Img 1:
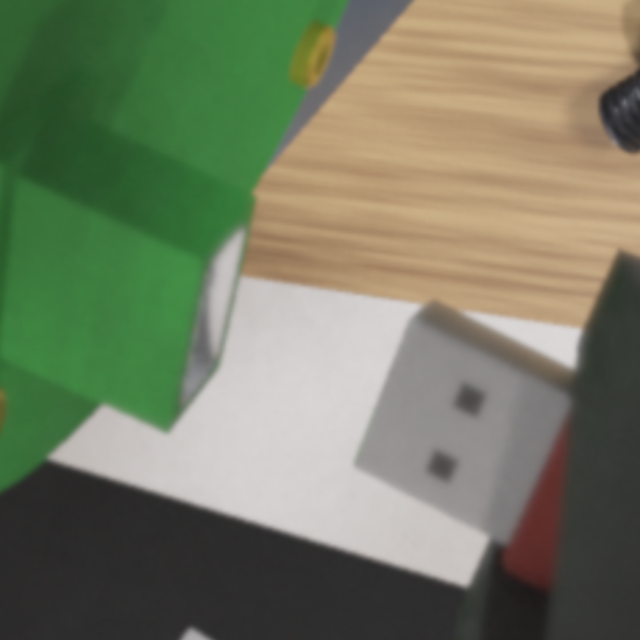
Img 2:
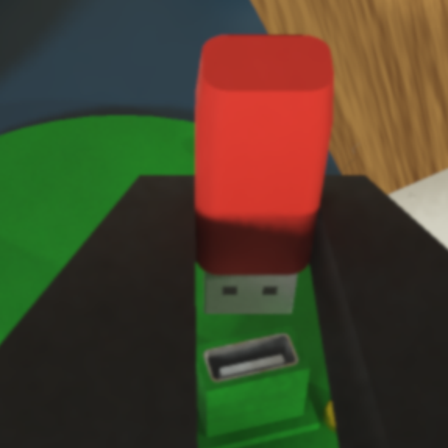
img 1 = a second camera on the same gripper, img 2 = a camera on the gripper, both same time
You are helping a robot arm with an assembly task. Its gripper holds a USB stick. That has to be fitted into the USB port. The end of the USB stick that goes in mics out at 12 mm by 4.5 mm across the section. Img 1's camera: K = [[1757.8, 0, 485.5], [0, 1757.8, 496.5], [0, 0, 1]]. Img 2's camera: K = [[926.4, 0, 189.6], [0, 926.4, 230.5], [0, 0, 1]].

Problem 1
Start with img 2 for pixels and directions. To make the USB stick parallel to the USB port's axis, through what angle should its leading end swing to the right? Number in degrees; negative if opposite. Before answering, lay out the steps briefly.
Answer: Leading end at (247, 301)
30 mm back along its center line: (259, 150)
If it were straight, that would be at (255, 139)
The difference has a component of 5.0 px to the right
At about 8.83 px/mm, that's 5.0 / 8.83 = 0.6 mm
Its rear end leans asin(0.6 / 30) = 1° that way, so its leading end points to the left
Answer: 1

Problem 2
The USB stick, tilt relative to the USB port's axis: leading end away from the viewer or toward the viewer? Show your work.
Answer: If it were straight, the USB stick would be seen about 38° from end-on
It's seen about 35° from end-on
Its rear end leans 38 - 35 = 3° toward the viewer, so its leading end points away from the viewer
Answer: away

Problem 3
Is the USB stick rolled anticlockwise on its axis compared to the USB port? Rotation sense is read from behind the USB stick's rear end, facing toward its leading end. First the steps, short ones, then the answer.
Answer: Across its leading end, its midline runs from (203, 301) to (290, 301)
Matched to the USB port, that would run from (205, 310) to (288, 292)
So it's rolled about 14° clockwise
Answer: no

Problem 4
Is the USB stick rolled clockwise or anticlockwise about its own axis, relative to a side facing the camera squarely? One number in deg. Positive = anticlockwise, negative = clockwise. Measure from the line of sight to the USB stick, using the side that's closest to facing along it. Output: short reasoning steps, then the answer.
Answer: Across its leading end, its midline runs from (203, 301) to (290, 301)
Square to the camera, that would run from (203, 297) to (290, 305)
So it's rolled about 6° anticlockwise
Answer: 6

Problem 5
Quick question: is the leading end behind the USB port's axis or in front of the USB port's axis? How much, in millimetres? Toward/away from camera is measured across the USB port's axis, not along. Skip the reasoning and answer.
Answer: behind, 0.5 mm

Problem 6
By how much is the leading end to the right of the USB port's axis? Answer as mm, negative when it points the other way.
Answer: -1.0
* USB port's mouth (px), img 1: (212, 318)
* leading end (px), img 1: (390, 382)
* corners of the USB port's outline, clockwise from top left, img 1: (244, 225), (214, 364), (181, 407), (209, 266)
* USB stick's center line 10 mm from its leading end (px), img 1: (524, 449)
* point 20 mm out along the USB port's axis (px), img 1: (482, 442)
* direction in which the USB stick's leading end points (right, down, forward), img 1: [-0.89, -0.45, 0.10]
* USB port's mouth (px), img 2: (250, 357)
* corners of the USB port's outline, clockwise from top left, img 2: (204, 352), (286, 334), (297, 362), (213, 380)
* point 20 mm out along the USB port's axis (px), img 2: (256, 270)
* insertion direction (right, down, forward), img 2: [0.01, 0.67, 0.74]
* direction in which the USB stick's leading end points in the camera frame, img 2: [0.00, 0.63, 0.78]
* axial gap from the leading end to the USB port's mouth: 12.8 mm
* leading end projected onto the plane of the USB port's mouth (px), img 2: (244, 354)
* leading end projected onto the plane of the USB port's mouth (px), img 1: (218, 303)

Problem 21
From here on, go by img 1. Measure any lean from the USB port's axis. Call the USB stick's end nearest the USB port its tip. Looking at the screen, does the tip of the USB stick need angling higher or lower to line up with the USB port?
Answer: Lower

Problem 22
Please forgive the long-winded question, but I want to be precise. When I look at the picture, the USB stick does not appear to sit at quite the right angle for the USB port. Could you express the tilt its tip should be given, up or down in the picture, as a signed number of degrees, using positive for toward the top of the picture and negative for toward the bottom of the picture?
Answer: -2°
